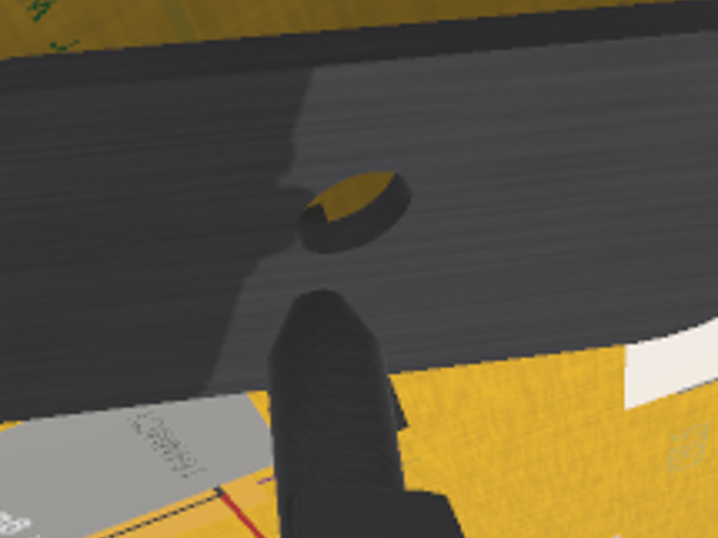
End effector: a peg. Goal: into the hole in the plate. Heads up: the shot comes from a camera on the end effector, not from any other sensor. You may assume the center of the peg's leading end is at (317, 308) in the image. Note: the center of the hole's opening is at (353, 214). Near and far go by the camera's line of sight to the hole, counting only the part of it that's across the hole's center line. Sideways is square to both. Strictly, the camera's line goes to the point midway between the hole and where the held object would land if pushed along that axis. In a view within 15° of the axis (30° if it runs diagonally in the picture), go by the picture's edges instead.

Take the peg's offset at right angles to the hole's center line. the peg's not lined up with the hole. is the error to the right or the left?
to the left
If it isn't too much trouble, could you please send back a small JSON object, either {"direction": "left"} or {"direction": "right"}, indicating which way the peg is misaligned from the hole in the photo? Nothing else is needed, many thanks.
{"direction": "left"}
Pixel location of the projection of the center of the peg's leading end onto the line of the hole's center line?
(389, 295)
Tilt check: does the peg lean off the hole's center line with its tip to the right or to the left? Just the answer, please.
right
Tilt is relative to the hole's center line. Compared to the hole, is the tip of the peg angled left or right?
Right.
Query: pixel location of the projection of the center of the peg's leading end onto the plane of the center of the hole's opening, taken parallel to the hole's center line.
(284, 226)
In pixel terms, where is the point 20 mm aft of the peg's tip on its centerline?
(337, 469)
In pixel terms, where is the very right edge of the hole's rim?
(411, 187)
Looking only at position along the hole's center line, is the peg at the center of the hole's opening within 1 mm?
no
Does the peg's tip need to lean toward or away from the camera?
It needs to lean toward the camera.
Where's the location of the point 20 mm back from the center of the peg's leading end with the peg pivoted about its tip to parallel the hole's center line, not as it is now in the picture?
(384, 470)
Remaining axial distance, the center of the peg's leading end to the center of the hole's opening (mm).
11.6 mm
